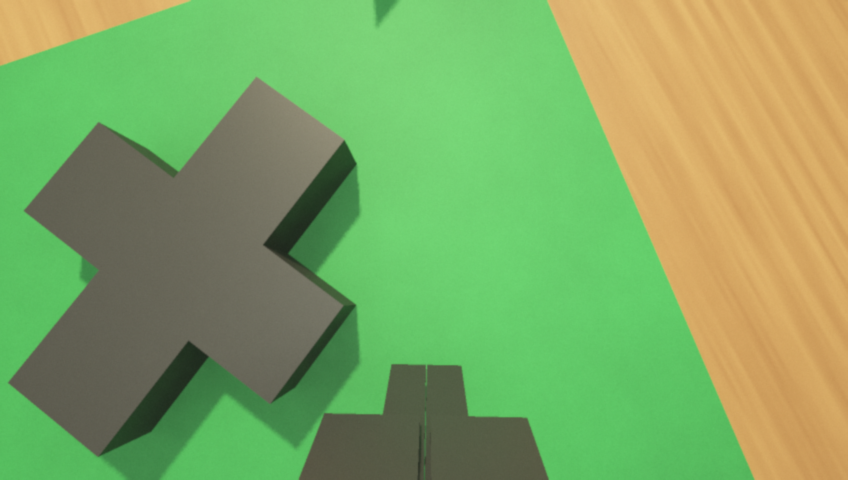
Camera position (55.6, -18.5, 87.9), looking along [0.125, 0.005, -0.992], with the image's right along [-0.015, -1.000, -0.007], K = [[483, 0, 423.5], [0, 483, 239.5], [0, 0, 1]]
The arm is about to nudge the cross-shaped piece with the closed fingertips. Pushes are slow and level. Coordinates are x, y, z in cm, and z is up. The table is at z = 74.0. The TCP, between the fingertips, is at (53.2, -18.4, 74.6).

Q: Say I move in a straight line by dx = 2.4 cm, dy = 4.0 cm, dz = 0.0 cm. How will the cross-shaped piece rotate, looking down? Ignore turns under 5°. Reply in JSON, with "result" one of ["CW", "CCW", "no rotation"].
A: {"result": "no rotation"}

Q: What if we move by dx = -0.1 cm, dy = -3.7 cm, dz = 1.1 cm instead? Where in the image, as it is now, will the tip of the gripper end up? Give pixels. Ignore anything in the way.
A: (576, 404)

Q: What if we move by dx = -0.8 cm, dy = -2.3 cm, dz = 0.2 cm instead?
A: (516, 423)

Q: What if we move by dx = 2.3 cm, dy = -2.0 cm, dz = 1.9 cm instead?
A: (509, 305)
